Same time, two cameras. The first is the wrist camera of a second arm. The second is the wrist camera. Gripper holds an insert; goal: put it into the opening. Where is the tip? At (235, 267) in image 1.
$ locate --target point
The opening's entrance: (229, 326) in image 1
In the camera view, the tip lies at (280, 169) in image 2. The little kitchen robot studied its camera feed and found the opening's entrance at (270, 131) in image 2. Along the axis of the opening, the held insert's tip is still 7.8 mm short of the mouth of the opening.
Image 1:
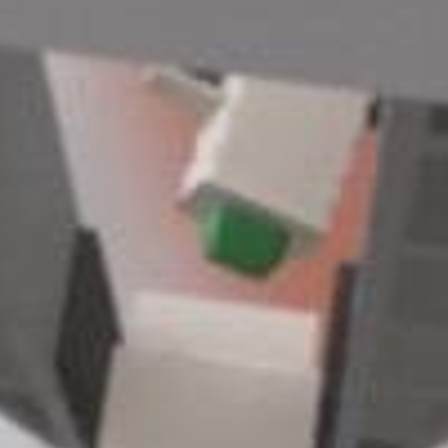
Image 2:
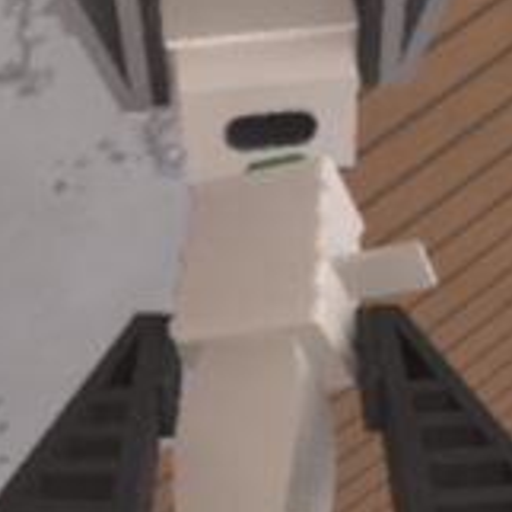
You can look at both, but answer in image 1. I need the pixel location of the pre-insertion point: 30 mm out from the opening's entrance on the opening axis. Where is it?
(261, 116)

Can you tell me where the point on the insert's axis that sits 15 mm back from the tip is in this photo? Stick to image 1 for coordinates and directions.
(270, 164)

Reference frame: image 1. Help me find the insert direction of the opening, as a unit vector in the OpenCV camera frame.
[-0.14, 0.97, -0.19]

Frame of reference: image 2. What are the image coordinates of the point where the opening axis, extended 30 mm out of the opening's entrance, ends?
(299, 319)

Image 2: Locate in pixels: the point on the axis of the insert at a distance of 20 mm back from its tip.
(270, 296)

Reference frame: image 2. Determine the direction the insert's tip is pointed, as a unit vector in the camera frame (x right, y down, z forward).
[0.11, -0.69, 0.72]

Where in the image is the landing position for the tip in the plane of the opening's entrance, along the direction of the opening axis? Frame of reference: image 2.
(273, 124)

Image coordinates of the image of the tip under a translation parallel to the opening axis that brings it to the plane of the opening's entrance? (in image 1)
(226, 323)

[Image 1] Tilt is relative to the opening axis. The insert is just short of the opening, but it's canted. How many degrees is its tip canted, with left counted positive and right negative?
+9.8°

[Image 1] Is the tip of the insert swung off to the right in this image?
No.

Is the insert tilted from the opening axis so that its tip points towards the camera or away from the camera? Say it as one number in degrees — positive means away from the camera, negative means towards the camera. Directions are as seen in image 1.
+2.4

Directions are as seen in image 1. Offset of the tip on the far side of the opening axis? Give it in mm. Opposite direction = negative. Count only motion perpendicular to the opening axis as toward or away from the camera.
-1.1

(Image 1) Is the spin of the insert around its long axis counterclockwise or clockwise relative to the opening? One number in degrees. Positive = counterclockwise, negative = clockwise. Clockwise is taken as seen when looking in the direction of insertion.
+19.3

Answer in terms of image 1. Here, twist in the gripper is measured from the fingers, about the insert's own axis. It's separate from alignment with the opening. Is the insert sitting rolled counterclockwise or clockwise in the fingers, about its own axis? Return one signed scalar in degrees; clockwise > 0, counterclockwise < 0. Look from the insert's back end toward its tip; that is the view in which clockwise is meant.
-19.7
